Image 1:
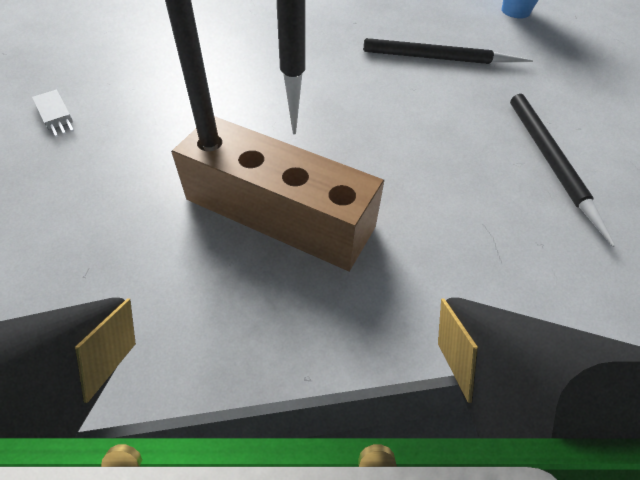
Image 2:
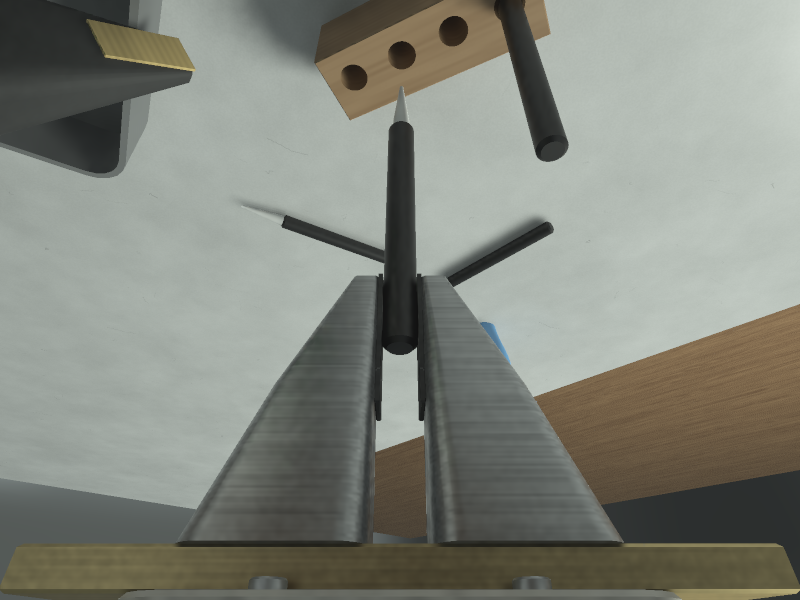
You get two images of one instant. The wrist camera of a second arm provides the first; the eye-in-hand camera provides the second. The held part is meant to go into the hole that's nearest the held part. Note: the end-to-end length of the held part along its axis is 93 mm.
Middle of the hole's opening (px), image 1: [295, 176]
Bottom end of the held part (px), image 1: [294, 133]
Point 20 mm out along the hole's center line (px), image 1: [294, 131]
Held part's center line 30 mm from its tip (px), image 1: [292, 44]
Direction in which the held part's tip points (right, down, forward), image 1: [-0.03, 0.60, 0.80]
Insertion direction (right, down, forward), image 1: [-0.02, 0.60, 0.80]
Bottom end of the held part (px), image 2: [401, 87]
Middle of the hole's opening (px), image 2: [401, 55]
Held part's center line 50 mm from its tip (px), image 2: [400, 197]
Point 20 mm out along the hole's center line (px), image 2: [401, 88]
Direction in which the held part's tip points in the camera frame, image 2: [0.01, -0.81, 0.58]
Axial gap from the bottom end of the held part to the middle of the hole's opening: 19.3 mm
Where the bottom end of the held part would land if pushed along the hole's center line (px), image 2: [401, 55]
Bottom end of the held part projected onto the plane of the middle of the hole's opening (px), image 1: [295, 176]
